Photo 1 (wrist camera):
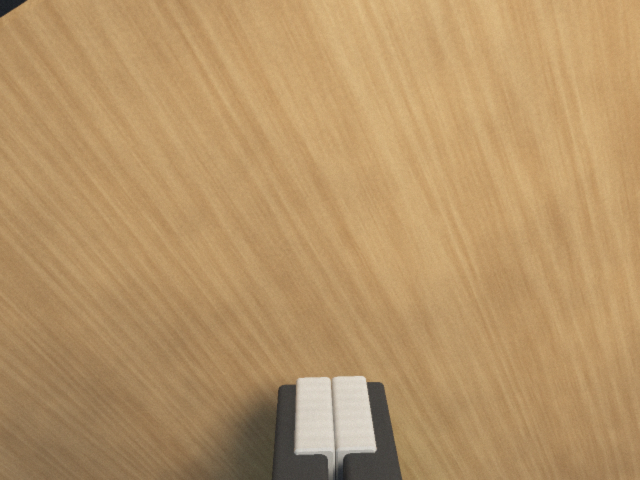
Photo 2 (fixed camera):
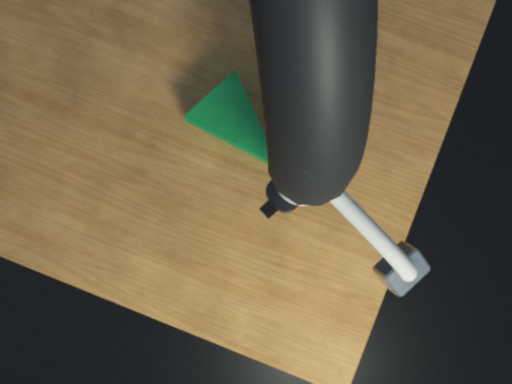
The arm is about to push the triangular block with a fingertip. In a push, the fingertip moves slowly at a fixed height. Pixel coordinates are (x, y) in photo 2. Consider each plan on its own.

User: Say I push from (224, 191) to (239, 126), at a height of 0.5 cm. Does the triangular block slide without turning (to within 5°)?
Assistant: No

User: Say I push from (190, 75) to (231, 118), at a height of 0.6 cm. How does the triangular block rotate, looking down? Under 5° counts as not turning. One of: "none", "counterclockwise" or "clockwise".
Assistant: none

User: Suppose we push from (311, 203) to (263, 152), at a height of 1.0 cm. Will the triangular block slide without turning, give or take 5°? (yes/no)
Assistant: yes
